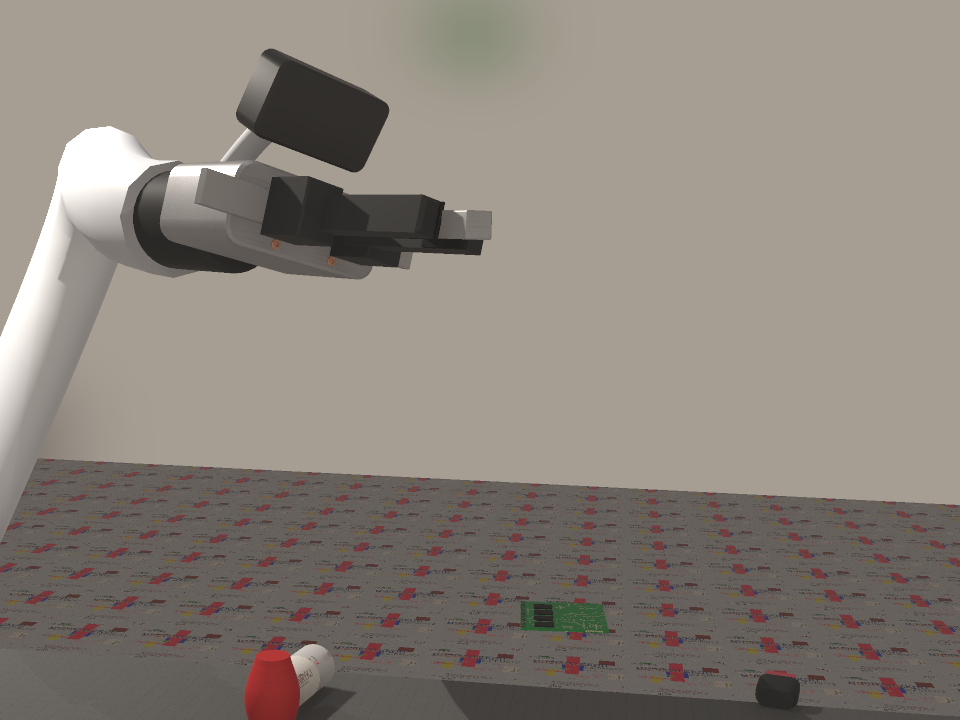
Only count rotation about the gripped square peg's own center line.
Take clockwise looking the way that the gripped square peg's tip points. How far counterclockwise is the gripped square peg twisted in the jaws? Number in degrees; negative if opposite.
-13
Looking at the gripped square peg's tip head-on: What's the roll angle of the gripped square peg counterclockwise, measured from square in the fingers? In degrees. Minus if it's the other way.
13
